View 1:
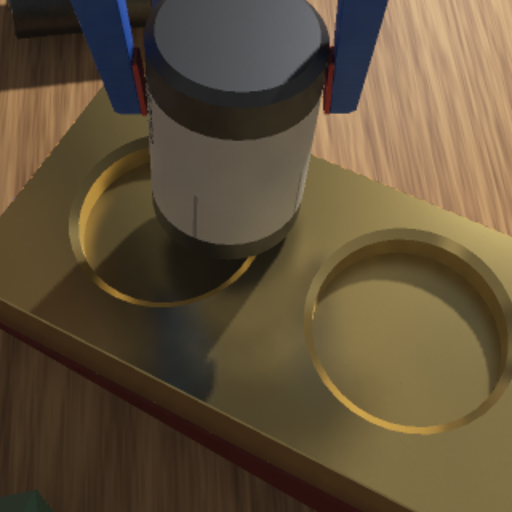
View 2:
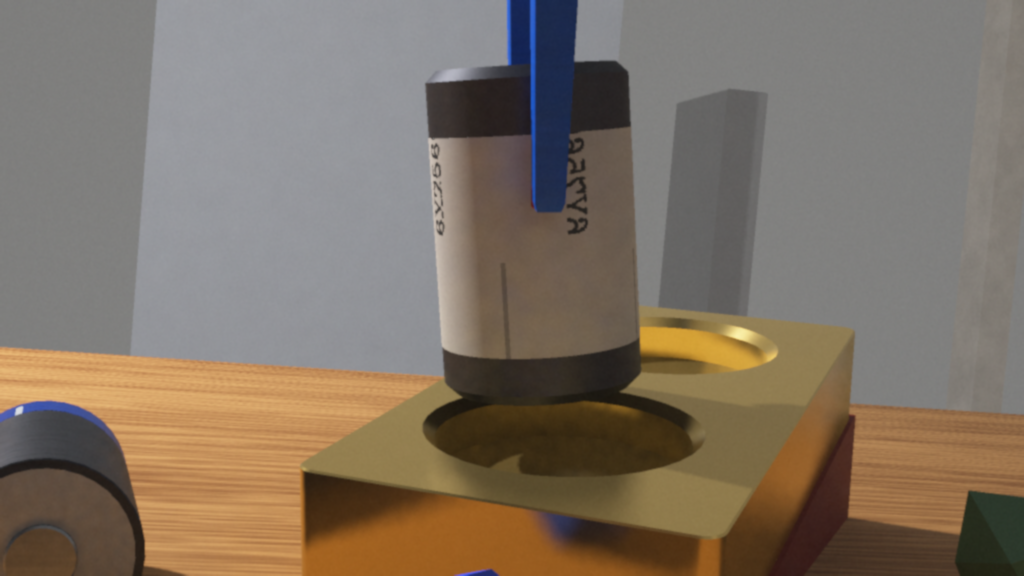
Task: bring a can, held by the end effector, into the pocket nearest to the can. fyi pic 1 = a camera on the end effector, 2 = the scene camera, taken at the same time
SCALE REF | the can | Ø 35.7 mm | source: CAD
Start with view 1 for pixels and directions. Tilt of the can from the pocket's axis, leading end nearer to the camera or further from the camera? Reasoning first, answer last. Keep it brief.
If it were straight, the can would be seen about 30° from end-on
It's seen about 34° from end-on
Its tail end leans 34 - 30 = 4° further from the camera, so its leading end points nearer to the camera
Answer: Nearer
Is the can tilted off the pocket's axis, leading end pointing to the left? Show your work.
Leading end at (226, 199)
50 mm back along its center line: (236, 55)
If it were straight, that would be at (217, 68)
The difference has a component of 20.9 px to the right
At about 5.12 px/mm, that's 20.9 / 5.12 = 4.1 mm
Its tail end leans asin(4.1 / 50) = 5° that way, so its leading end points to the left
Answer: Yes
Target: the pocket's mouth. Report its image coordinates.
(169, 213)
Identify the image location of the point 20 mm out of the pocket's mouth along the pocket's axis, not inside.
(160, 170)
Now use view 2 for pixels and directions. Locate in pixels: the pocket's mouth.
(563, 427)
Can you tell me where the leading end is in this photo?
(543, 384)
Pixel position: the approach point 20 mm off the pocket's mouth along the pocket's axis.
(566, 313)
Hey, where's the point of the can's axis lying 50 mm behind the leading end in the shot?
(528, 107)
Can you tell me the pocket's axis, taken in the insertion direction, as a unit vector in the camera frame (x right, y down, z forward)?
[-0.02, 0.98, 0.21]
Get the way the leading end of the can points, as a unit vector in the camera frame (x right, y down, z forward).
[0.06, 0.99, 0.14]
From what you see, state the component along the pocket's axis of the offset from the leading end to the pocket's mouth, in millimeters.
3.4 mm
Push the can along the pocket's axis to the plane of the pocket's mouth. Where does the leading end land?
(542, 402)
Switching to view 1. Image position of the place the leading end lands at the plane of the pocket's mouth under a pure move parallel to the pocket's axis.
(227, 206)
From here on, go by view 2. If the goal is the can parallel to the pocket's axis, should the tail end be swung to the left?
No
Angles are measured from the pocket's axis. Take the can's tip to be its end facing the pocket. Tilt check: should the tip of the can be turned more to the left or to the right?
left
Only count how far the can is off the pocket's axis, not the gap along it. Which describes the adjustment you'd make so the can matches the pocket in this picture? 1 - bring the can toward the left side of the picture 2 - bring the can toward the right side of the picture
2
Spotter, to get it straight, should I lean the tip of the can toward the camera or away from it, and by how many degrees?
Away from the camera, 4°
